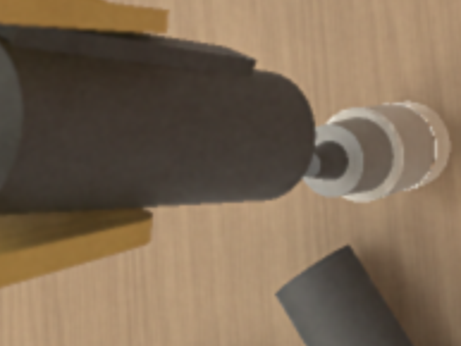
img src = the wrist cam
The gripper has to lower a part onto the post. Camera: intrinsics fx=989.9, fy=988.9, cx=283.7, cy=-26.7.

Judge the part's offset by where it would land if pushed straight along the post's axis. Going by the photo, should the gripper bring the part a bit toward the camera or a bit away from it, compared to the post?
A bit away from the camera, 4.7 mm.

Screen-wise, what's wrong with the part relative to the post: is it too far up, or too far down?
It's too far up on the screen.

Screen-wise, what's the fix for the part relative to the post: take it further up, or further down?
Take it further down on the screen.

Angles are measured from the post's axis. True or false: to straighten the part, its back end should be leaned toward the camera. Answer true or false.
true

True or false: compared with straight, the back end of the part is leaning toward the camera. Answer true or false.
false

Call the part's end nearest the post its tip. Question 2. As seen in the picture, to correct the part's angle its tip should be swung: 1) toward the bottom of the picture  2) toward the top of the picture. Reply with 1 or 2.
2
